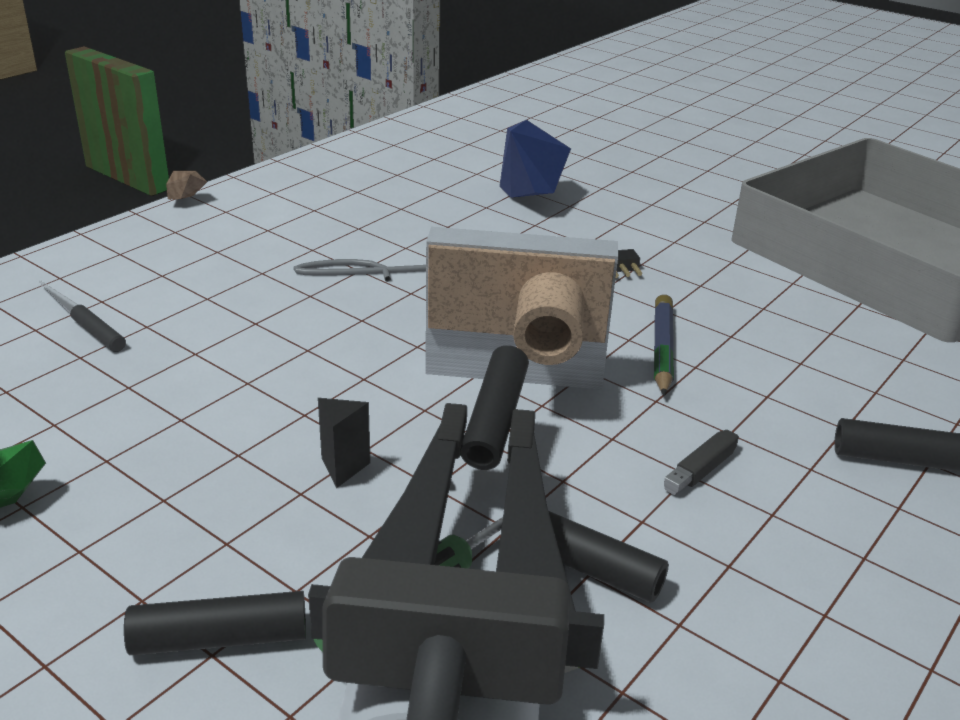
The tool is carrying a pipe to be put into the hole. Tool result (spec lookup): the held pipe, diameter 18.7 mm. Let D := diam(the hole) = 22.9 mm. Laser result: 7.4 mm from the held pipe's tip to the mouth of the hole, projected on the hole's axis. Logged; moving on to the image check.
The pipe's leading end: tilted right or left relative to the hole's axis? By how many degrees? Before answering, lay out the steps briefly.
Leading end at [510, 360]
50 mm back along its center line: [488, 430]
If it were straight, that would be at [501, 421]
The difference has a component of 11.8 px left
At about 2.23 px/mm, that's 11.8 / 2.23 = 5.3 mm
Its tail end leans asin(5.3 / 50) = 6° that way, so its leading end points right
Final answer: 6 degrees right
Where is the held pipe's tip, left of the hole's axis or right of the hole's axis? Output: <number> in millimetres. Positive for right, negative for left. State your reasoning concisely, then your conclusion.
Leading end at [510, 360], hole at [548, 336]
Gap along the axis ≈ 7.4 mm
Pushed straight in, it lands at [511, 352]
Its miss has a component of 34.6 px left
Scale that way ≈ 2.05 px/mm
Offset = 34.6 / 2.05 = 16.9 mm
Final answer: -16.9
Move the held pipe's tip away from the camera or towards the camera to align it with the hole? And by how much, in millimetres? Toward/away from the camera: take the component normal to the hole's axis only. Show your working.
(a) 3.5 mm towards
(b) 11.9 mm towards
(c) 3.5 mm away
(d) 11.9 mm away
Leading end at [510, 360], hole at [548, 336]
Gap along the axis ≈ 7.4 mm
Pushed straight in, it lands at [511, 352]
Its miss has a component of 20.6 px away from the camera
Scale that way ≈ 1.73 px/mm
Offset = 20.6 / 1.73 = 11.9 mm
Final answer: b
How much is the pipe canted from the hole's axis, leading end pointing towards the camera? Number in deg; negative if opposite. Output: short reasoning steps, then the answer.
If it were straight, the pipe would be seen about 33° from end-on
It's seen about 41° from end-on
Its tail end leans 41 - 33 = 8° away from the camera, so its leading end points towards the camera
Final answer: 8
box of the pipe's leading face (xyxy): [491, 345, 528, 375]
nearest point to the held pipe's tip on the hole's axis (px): [547, 344]
